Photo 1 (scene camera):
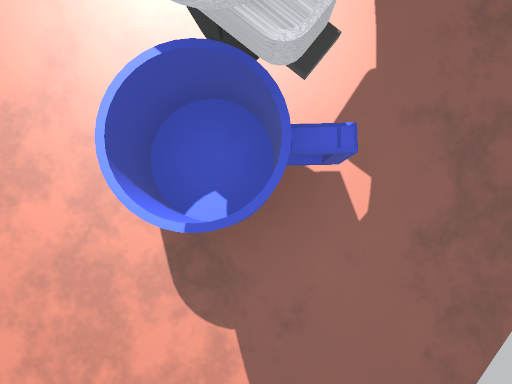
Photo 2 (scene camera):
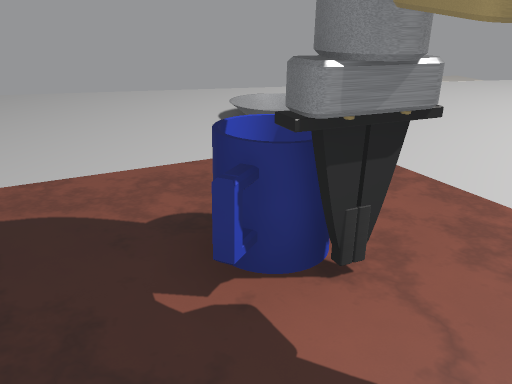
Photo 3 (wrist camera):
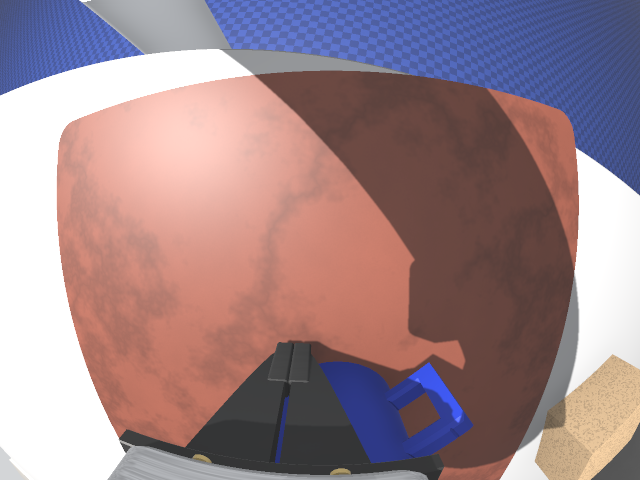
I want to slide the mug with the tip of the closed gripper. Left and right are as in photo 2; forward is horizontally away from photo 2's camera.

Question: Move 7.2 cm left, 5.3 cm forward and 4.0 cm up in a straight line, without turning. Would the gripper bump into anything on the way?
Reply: Yes.
